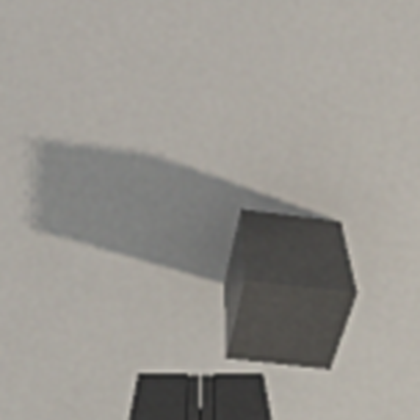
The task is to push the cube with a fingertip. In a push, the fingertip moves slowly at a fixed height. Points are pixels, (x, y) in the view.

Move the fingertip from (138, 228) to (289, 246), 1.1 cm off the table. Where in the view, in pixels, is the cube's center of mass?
(284, 288)

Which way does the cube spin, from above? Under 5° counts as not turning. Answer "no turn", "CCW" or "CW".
CW
